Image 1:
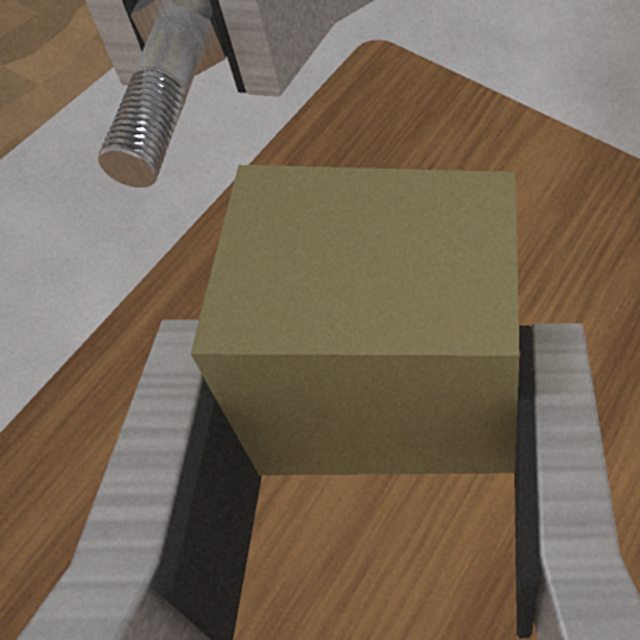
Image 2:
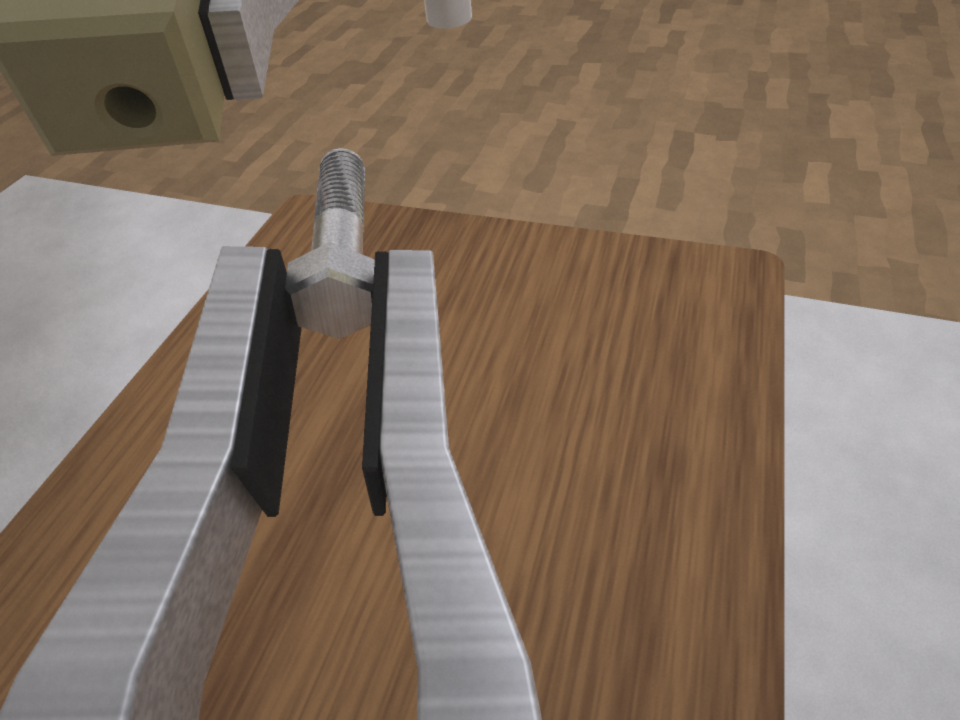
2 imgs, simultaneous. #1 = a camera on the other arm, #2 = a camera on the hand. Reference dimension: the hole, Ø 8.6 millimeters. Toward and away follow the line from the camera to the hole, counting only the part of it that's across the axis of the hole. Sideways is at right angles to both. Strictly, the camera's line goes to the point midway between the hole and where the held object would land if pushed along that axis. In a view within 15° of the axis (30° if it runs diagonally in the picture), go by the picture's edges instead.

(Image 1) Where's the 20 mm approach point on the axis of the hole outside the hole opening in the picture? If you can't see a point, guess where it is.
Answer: [386, 152]
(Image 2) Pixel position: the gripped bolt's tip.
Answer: [342, 167]
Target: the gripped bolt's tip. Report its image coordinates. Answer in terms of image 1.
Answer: [126, 169]
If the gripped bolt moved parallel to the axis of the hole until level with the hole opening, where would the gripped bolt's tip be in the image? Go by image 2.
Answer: [338, 108]
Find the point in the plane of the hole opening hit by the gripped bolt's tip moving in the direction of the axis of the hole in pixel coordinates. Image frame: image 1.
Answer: [93, 262]
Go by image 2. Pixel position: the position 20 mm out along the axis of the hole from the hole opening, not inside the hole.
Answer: [111, 181]
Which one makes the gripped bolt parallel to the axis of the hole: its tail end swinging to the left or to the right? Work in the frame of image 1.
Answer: Left
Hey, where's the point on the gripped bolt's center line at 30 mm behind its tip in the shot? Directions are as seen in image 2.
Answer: [335, 282]
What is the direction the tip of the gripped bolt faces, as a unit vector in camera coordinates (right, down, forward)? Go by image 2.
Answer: [-0.10, -0.75, 0.65]
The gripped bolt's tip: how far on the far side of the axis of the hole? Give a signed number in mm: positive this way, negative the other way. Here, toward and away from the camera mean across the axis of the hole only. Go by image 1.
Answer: +17.6
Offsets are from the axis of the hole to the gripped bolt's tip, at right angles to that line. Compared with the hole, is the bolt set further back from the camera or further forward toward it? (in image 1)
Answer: Further back
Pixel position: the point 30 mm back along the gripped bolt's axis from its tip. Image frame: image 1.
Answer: [180, 35]
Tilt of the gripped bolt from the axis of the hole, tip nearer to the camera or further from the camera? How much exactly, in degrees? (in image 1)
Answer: Further, 5 degrees
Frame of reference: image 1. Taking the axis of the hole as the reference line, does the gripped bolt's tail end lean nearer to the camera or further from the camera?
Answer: Nearer
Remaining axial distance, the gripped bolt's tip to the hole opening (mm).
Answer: 18.1 mm
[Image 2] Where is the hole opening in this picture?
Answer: [129, 111]
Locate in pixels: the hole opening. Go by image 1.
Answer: [376, 252]
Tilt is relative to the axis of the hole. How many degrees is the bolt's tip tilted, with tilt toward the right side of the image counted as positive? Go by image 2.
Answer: 5°
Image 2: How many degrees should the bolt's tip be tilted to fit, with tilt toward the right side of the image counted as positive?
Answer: -5°
